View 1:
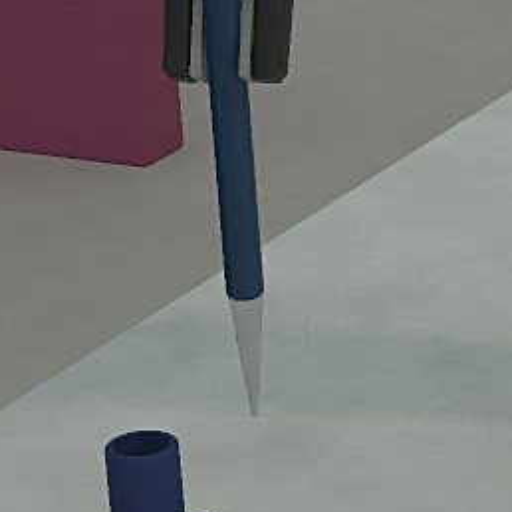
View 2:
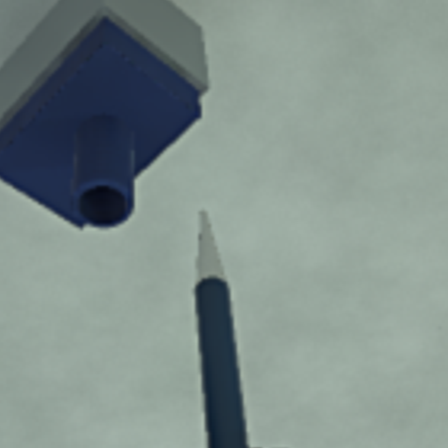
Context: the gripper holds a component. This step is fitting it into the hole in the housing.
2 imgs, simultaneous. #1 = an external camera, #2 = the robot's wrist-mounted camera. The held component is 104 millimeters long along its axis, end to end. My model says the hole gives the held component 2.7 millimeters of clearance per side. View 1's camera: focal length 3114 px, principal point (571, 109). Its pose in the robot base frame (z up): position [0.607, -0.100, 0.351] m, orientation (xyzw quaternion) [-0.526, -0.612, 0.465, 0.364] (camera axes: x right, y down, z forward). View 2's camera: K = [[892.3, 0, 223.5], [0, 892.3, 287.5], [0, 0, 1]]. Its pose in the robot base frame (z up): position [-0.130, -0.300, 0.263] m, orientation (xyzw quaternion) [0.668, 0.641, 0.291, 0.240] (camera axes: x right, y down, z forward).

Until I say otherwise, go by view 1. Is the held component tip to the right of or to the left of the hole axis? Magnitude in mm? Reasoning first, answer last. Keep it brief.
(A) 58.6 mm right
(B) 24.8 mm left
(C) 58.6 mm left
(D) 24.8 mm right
Tip at (255, 416), hole at (141, 444)
Gap along the axis ≈ 6.8 mm
Pushed straight in, it lands at (257, 445)
Its miss has a component of 115.6 px to the right
Scale that way ≈ 4.66 px/mm
Offset = 115.6 / 4.66 = 24.8 mm
Answer: D

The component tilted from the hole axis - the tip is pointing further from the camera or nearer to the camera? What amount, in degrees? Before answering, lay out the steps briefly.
If it were straight, the component would be seen about 67° from end-on
It's seen about 67° from end-on
Its rear end leans 67 - 67 = 0°
Answer: 0 deg

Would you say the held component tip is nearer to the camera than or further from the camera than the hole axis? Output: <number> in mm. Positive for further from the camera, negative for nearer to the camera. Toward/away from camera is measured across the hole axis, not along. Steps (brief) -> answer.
View 1: tip at (255, 416), hole at (141, 444)
View 2: tip at (203, 210), hole at (102, 205)
Let g be the gap along the axis, d the offset away from view 1's camera, and s the offset to the right in view 1
s ≈ 24.8 mm
In view 1 it looks 3.5 mm out along the axis: 0.92 g + 0.39 d - 0.01 s = 3.5
In view 2 it looks 0.4 mm out along the axis: 0.62 g - 0.7 d - 0.34 s = 0.4
Solving: g = 6.9 mm, d = -6.5 mm
Answer: -6.5

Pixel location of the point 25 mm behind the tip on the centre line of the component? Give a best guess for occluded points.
(246, 307)

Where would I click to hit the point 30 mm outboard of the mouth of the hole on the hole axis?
(129, 315)

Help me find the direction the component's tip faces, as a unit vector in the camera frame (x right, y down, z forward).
[0.04, 0.95, 0.30]

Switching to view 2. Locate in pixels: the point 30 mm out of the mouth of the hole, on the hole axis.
(100, 286)

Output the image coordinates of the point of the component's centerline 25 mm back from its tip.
(210, 278)

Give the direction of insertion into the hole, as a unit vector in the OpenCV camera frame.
[-0.08, -0.69, 0.72]

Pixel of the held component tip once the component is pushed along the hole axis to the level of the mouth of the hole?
(201, 194)

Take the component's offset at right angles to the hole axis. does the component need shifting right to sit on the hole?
no

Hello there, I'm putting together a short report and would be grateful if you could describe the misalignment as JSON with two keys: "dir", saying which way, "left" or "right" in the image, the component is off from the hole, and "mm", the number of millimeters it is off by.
{"dir": "right", "mm": 25.6}
